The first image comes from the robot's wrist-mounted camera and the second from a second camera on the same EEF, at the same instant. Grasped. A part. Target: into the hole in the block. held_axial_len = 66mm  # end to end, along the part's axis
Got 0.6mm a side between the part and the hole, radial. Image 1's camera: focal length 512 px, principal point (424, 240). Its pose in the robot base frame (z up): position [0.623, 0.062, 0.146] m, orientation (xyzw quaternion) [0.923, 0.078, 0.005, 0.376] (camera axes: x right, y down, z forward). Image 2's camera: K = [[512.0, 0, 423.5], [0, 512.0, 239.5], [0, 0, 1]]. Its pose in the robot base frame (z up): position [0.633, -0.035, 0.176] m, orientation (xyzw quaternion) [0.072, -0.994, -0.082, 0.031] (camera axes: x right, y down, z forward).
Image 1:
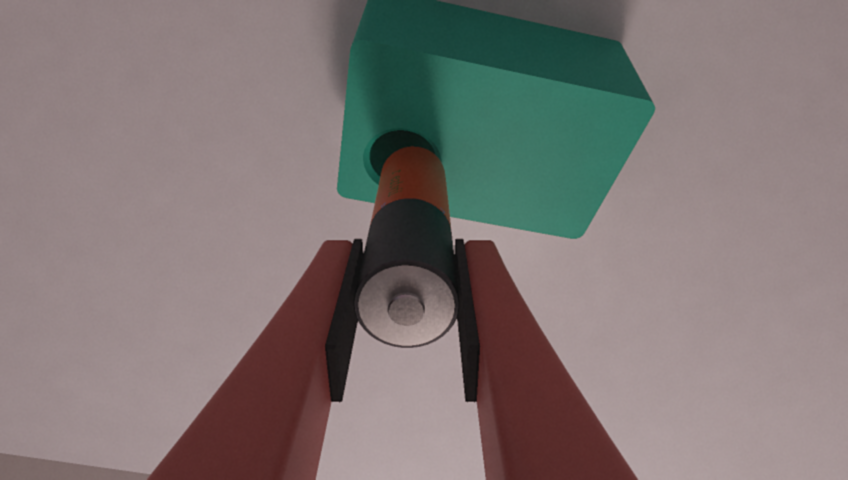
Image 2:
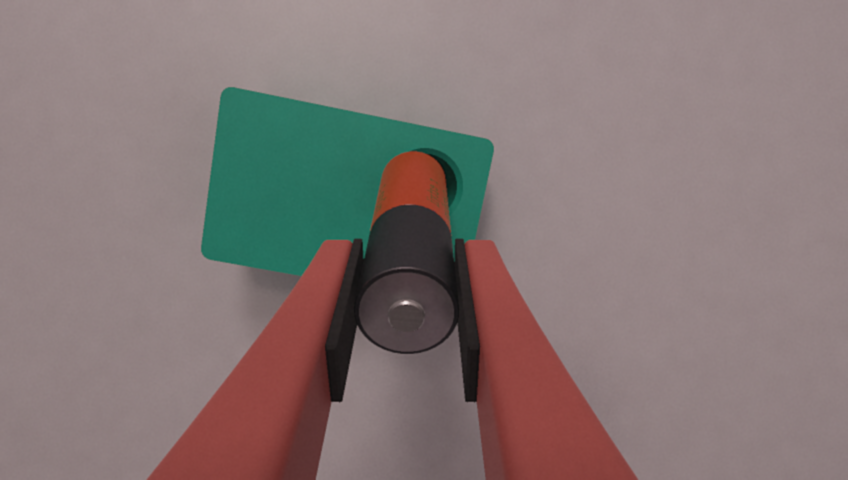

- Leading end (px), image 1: (413, 177)
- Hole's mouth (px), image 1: (402, 162)
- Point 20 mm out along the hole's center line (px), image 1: (396, 207)
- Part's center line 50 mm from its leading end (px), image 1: (408, 264)
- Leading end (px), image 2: (413, 182)
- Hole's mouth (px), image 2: (424, 186)
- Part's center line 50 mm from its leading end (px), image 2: (408, 270)
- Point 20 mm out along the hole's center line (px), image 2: (428, 191)
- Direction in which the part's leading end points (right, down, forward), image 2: [0.00, -0.45, 0.89]
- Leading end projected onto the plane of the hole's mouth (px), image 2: (412, 181)
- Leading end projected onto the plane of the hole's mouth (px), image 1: (414, 167)
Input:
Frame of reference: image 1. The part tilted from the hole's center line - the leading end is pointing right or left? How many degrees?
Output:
Left, 1°
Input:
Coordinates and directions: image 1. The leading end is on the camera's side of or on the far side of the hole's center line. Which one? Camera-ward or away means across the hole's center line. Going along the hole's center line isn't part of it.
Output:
Far side
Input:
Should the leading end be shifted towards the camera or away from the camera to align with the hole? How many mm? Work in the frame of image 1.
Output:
Towards, 1 mm
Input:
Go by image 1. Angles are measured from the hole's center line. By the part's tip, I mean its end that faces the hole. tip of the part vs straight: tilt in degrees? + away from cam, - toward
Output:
+17°
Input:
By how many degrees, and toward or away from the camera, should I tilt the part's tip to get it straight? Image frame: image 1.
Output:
17 degrees, toward the camera.
